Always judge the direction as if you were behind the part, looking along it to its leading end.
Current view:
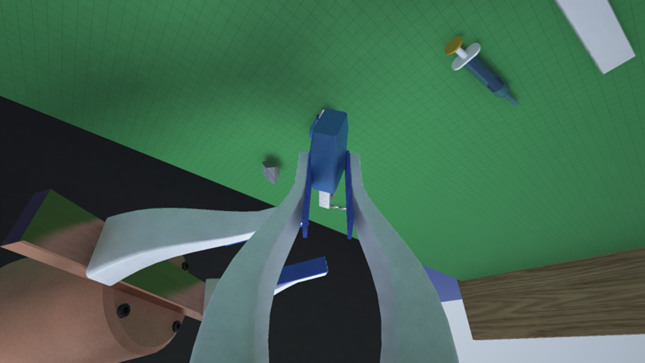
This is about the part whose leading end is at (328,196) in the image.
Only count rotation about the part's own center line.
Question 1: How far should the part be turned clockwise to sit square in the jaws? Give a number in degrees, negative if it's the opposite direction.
-17
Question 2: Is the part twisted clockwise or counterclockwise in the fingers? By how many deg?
clockwise, 17°
